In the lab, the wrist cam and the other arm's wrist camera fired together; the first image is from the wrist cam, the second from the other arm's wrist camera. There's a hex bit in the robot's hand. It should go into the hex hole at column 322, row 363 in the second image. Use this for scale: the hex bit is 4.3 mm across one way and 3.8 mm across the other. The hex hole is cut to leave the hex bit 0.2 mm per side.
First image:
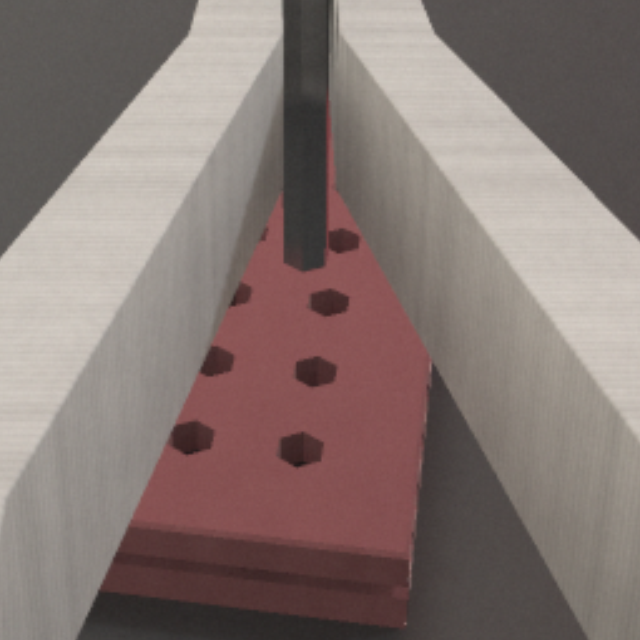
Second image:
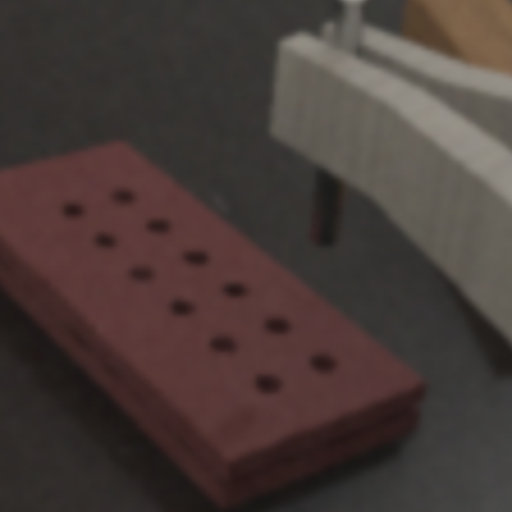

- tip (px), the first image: (306, 259)
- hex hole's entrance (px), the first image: (300, 449)
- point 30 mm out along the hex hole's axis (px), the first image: (302, 182)
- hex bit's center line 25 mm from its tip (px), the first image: (305, 12)
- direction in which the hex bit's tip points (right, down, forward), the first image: [0.02, 0.88, 0.48]
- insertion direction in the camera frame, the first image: [0.01, 0.87, 0.49]
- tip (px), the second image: (323, 241)
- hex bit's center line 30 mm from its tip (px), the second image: (345, 51)
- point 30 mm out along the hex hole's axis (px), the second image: (350, 187)
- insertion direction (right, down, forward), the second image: [0.00, 0.90, 0.44]
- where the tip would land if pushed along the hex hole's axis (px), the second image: (306, 350)
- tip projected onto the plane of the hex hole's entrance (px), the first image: (304, 421)
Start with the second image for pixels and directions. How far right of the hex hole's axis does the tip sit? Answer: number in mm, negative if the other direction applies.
-2.7
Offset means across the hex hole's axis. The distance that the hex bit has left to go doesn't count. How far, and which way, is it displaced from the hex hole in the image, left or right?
2.7 mm left
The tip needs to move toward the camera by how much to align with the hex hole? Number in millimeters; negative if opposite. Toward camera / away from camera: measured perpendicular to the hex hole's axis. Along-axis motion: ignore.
2.7
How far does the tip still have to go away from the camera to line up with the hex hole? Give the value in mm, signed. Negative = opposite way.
-2.7
